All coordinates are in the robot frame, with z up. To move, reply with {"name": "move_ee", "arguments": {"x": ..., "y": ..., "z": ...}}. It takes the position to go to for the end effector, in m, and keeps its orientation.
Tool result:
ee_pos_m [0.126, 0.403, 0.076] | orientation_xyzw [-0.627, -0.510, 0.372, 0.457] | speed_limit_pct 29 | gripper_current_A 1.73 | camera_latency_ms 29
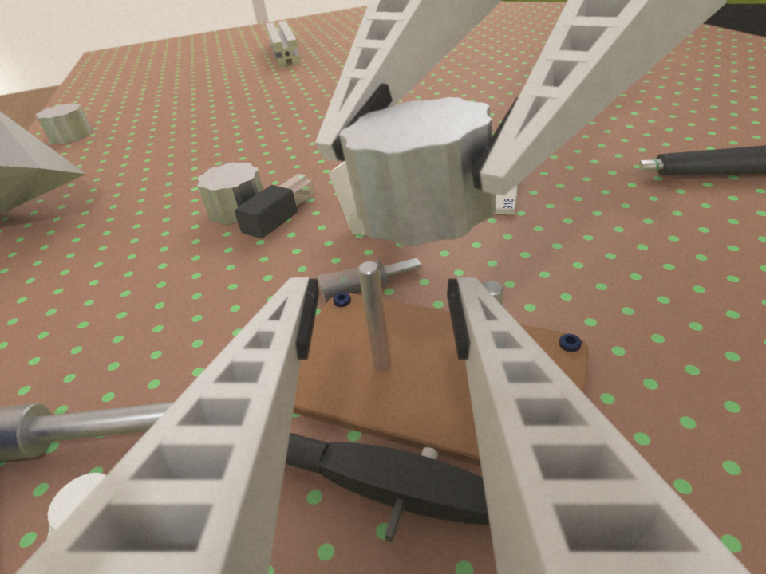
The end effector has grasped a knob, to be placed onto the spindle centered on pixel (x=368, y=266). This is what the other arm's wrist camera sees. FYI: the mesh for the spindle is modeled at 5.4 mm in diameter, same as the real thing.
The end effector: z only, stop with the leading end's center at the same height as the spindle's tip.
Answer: {"name": "move_ee", "arguments": {"x": 0.126, "y": 0.403, "z": 0.053}}
